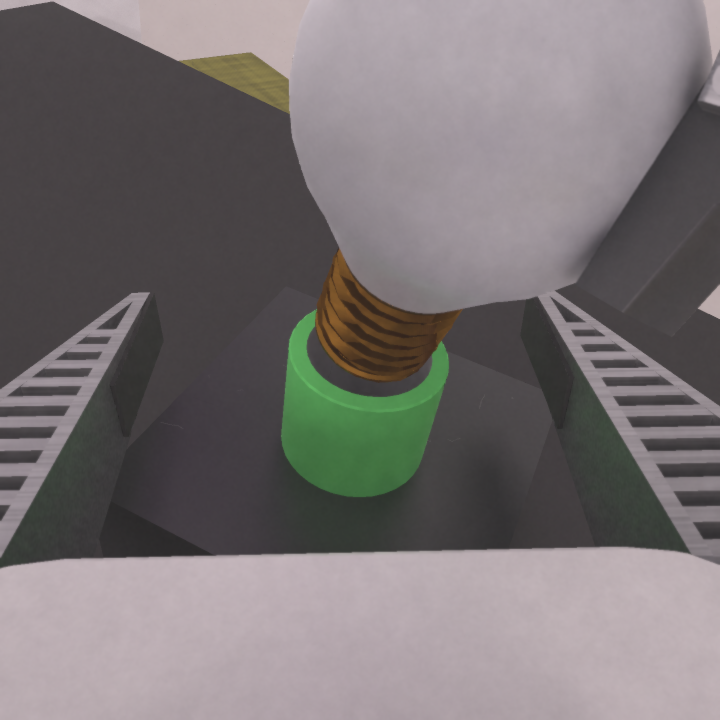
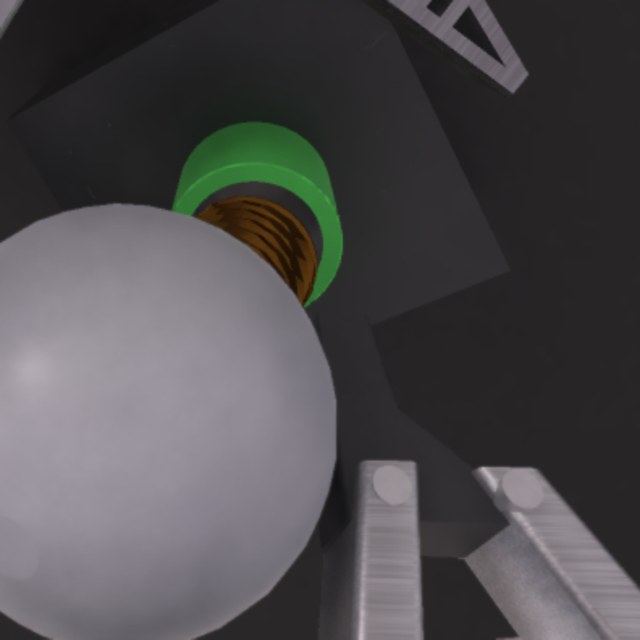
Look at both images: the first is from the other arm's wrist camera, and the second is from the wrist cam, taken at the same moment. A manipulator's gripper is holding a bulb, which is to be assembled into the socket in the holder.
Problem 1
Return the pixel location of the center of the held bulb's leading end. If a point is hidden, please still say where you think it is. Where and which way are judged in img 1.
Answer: (373, 330)

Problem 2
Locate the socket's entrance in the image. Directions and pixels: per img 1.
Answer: (369, 350)

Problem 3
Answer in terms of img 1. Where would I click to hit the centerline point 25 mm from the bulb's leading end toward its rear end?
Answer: (411, 255)

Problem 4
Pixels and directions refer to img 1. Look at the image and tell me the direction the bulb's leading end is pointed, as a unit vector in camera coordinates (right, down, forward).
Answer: [-0.25, 0.50, 0.83]

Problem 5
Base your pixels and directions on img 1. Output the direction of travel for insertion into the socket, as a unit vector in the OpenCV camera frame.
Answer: [-0.13, 0.73, 0.67]

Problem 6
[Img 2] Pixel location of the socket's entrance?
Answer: (252, 245)

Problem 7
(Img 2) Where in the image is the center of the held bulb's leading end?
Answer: (252, 257)

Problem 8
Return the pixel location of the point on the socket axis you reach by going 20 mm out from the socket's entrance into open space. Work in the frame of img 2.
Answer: (252, 292)

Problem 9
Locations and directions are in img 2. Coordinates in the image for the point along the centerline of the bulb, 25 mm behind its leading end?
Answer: (207, 309)

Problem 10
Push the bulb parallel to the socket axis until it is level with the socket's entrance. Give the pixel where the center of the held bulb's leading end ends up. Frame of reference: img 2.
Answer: (252, 244)

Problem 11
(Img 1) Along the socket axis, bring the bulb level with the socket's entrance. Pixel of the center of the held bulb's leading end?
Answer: (369, 350)

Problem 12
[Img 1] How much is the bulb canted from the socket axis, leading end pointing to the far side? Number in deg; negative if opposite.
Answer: +14

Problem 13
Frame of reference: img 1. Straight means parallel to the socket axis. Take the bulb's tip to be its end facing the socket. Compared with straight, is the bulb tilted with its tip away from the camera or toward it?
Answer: It's tilted with its tip away from the camera.

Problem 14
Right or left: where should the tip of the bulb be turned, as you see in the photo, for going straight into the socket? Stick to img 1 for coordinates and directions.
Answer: right

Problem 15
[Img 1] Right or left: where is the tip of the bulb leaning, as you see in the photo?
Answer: left

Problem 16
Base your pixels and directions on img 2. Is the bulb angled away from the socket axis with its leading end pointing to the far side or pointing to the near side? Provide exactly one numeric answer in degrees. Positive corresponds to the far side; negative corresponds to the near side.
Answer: +4
